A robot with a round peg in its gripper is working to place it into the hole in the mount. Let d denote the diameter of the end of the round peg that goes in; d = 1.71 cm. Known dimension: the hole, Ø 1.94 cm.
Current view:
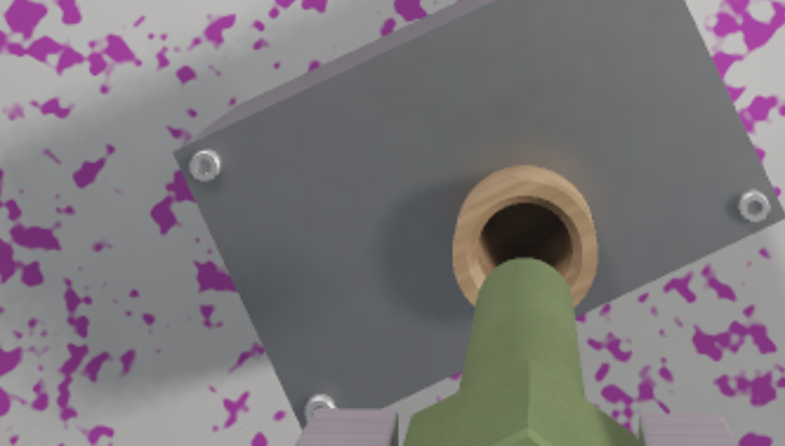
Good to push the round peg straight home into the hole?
Not yet. Swing the round peg's tail end 6° further from the camera, pivoting on its tip. Then slide it straight in.

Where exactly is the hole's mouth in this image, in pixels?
[524, 253]

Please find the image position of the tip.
[524, 305]

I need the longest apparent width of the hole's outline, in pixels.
96

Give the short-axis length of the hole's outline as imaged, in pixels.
95

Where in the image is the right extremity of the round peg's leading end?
[561, 305]

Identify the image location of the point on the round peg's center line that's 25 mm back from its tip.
[523, 352]

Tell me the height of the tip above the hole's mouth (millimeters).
23.9

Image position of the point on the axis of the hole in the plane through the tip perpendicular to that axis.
[524, 301]

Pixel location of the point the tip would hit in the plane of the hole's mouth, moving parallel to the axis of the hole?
[524, 256]
